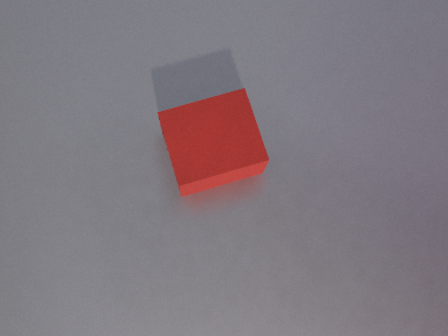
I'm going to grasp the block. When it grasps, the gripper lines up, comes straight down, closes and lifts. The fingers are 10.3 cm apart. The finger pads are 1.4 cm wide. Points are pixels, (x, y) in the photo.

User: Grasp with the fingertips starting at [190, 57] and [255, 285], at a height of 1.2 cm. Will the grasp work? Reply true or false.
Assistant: true
